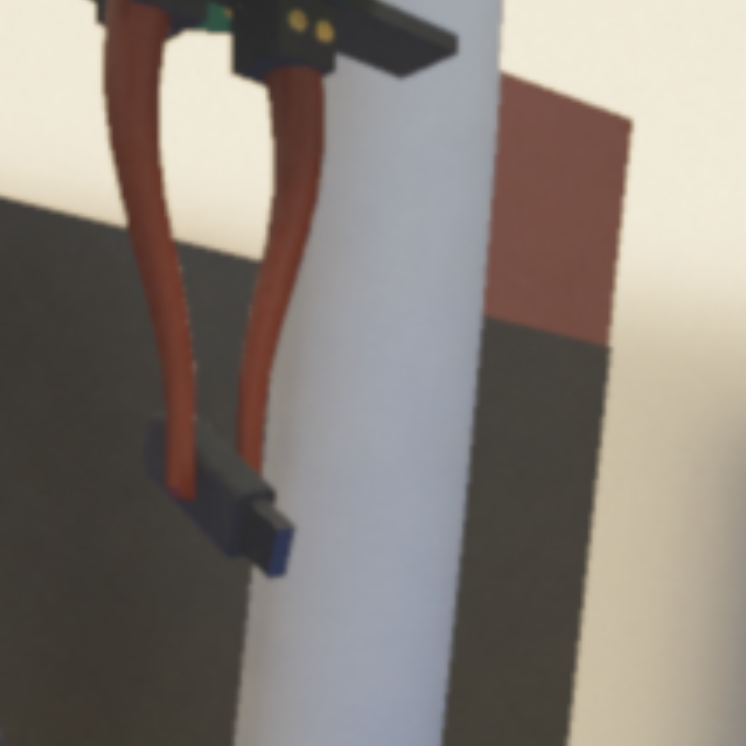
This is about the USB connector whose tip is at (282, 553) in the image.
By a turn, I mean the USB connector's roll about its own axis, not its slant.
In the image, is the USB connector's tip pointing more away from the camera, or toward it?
toward
